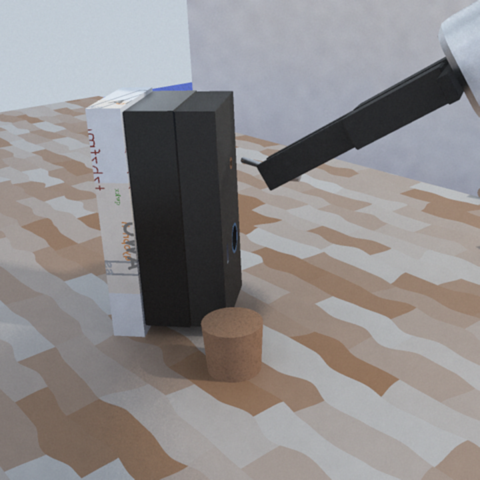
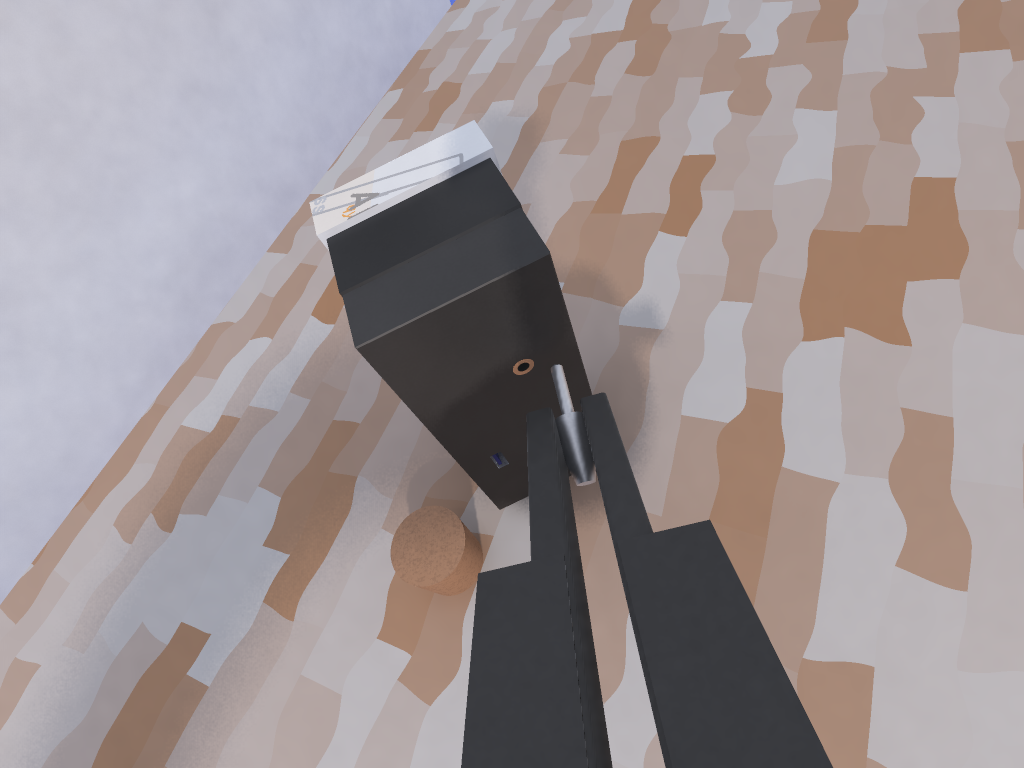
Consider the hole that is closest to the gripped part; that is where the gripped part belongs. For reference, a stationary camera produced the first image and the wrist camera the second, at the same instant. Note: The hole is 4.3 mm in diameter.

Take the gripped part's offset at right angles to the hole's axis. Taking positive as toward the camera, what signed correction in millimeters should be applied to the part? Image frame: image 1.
+9 mm
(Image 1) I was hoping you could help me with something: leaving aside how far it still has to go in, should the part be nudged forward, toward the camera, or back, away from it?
forward
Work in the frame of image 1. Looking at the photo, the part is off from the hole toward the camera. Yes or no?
No
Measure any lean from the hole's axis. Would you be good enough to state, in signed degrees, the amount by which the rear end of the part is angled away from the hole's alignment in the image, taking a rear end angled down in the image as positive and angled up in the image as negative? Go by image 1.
+15.9°
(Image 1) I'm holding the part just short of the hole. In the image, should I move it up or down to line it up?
down
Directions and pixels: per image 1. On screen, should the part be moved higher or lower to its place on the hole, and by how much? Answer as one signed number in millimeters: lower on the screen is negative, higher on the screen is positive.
-2 mm
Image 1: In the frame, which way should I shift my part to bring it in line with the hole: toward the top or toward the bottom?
bottom
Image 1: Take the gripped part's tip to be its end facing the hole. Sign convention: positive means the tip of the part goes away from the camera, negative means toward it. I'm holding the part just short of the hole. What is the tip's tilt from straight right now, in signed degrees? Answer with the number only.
8.2
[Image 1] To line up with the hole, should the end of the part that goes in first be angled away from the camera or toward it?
toward
